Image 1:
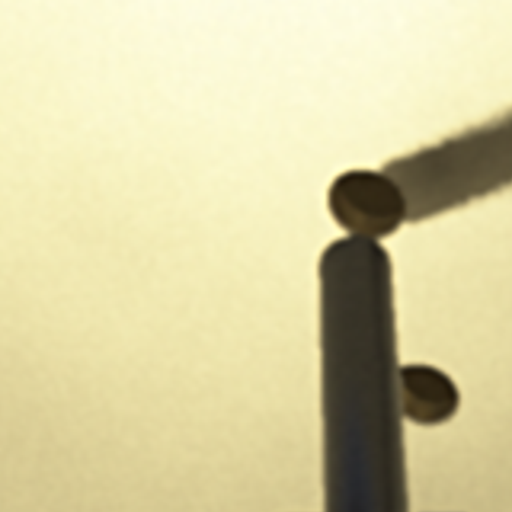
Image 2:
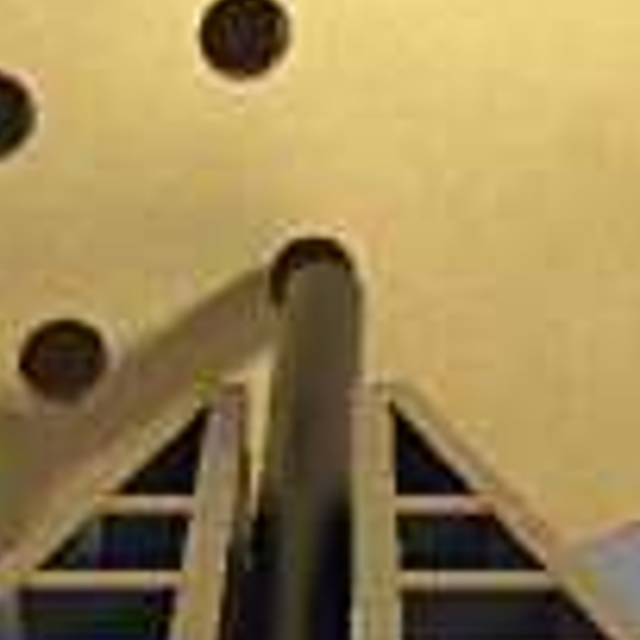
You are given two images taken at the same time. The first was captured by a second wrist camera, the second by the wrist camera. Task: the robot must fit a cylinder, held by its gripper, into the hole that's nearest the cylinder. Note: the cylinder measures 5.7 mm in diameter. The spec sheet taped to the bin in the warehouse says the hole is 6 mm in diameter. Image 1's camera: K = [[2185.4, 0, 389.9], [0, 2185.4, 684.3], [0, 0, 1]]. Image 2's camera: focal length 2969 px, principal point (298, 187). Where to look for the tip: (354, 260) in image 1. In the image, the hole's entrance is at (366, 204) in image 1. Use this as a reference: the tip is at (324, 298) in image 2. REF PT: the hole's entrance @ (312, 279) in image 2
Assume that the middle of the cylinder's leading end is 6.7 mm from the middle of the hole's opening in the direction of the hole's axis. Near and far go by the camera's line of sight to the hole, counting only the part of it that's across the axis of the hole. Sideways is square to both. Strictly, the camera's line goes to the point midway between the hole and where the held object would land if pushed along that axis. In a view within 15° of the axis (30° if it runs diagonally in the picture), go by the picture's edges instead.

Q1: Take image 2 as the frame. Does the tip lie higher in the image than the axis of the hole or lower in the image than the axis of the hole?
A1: Higher
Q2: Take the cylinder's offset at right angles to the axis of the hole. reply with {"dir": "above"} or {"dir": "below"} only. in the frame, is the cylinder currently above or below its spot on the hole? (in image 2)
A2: {"dir": "above"}
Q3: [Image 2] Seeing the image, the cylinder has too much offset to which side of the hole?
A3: The left
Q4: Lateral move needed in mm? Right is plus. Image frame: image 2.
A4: 0.8 mm
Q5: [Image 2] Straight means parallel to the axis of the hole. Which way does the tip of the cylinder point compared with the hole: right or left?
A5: Right
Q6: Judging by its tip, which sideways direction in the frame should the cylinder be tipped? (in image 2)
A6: Left
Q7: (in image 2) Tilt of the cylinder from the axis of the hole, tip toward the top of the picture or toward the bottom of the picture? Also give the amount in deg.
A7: 1.3° up
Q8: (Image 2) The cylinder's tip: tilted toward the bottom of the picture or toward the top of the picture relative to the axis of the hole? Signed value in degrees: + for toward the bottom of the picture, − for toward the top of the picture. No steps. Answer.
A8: -1.3
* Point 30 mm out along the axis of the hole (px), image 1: (256, 438)
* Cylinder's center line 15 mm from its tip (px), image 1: (360, 376)
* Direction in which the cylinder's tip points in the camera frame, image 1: [-0.04, -0.68, 0.73]
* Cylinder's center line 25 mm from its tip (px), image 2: (312, 431)
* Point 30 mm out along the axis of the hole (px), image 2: (435, 418)
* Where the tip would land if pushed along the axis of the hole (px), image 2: (300, 271)
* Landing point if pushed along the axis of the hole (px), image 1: (376, 213)
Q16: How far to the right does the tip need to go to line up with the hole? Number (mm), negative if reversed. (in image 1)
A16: -1.0
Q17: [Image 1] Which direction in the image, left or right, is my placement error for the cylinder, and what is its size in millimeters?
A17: Right, 1.0 mm
